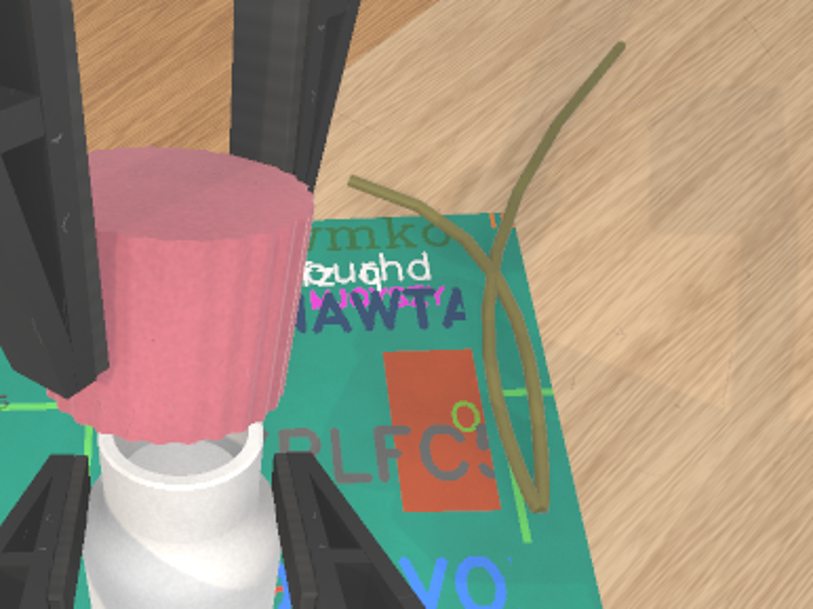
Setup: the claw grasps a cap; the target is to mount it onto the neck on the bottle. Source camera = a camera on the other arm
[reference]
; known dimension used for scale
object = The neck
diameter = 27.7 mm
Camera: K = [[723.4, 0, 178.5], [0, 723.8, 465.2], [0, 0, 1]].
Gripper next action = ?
Swing the cap's back end 4 degrees left and 6 degrees towards the camera, pivoting on its leading end. Shift the cap 2 mm right and 7 mm away from the camera. Then push it straight on.

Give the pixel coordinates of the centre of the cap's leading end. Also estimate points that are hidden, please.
[164, 372]

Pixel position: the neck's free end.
[180, 427]

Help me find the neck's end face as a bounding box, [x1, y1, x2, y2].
[100, 378, 260, 484]

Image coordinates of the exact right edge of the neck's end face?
[260, 425]

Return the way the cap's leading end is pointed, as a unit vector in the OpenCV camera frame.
[-0.05, 0.78, 0.62]

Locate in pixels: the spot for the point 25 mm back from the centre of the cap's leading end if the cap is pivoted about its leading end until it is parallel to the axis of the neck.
[159, 202]

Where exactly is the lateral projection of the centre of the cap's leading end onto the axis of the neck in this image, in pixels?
[179, 341]

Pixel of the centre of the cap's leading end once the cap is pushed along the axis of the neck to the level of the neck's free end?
[166, 458]
